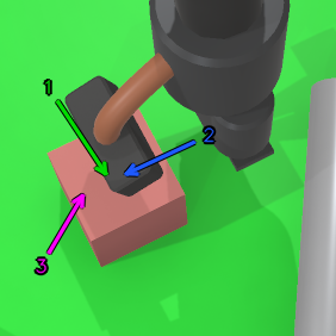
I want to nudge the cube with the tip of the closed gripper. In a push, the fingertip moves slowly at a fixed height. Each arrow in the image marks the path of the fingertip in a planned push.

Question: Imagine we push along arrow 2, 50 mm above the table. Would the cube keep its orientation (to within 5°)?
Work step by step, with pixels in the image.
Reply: The push goes from [193, 142] to [126, 173].
In the image, it goes mostly left.
The center of mass is at [119, 189]. Projected to the push's height, it's at [116, 178].
The push's line passes through the center of mass.
Pushing left, through the center of mass, slides it with almost no turn.
Answer: Yes.
